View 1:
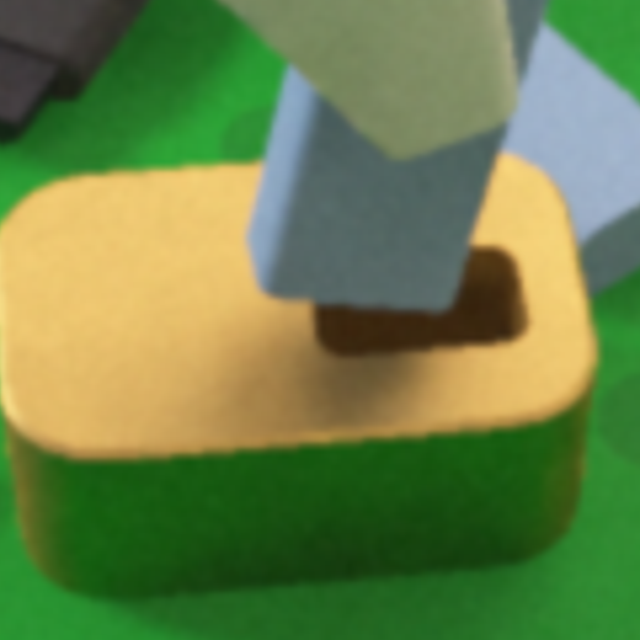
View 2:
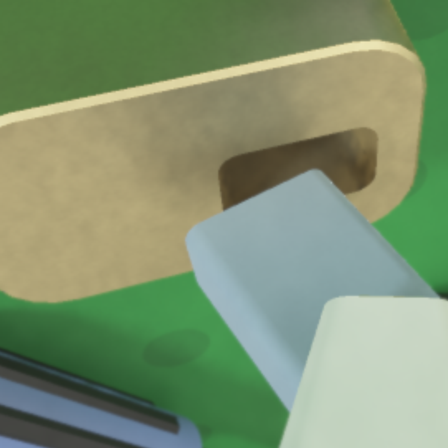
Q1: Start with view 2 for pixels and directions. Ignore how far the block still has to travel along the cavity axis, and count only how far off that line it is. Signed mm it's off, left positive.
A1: 6.3 mm
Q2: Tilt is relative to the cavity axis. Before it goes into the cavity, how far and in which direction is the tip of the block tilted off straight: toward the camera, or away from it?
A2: 8° away from the camera
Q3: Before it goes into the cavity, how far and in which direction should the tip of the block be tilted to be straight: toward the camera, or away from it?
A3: 8° toward the camera
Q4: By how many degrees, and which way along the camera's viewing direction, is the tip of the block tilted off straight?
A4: 8° away from the camera
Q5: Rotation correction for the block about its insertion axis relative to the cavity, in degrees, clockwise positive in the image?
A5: +2
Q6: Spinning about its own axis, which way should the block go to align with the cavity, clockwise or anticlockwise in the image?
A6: It should go clockwise.
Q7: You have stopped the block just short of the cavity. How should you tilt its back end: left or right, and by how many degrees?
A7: Left, 15°
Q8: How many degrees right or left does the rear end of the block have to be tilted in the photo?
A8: 15° left.
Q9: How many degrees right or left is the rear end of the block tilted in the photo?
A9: 15° right.
